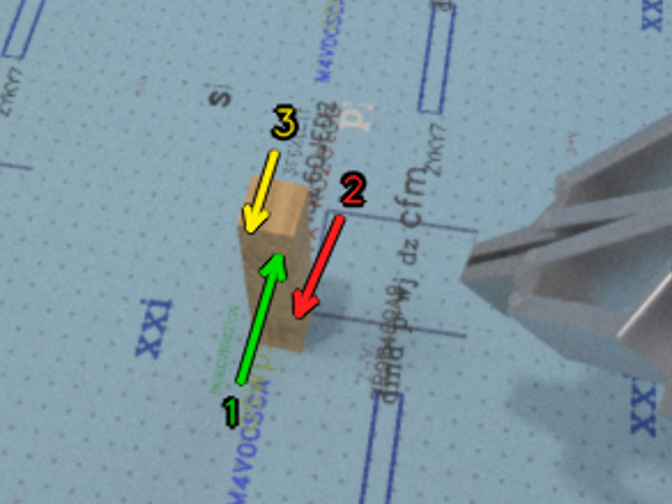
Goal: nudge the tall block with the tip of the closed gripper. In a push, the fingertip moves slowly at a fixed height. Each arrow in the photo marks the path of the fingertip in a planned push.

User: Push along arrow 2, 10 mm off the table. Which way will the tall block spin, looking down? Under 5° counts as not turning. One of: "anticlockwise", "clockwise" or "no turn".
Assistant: clockwise

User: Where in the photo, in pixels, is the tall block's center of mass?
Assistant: [278, 271]

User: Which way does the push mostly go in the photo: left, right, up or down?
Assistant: down

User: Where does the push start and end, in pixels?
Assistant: From [339, 218] to [298, 313]
